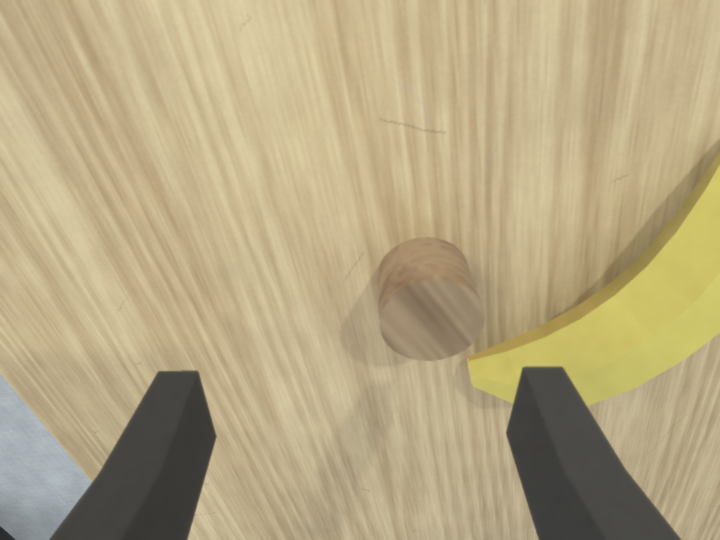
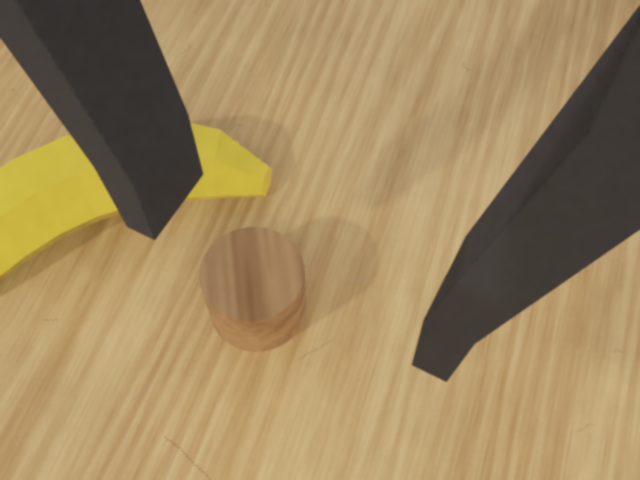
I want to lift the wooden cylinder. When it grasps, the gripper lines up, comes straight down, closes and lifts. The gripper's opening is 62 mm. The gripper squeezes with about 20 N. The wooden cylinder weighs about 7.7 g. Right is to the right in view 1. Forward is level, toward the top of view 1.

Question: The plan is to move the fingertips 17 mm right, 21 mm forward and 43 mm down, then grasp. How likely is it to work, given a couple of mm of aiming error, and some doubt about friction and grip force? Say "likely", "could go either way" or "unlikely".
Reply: unlikely

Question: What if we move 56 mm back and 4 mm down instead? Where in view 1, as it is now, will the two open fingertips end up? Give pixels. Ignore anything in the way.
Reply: (247, 531) and (473, 528)

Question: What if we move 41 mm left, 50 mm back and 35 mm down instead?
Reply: (136, 424) and (329, 422)

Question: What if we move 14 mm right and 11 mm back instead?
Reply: (282, 438) and (570, 435)

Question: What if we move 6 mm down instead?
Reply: (217, 381) and (507, 378)

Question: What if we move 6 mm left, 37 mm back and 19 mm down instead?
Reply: (226, 438) and (448, 436)
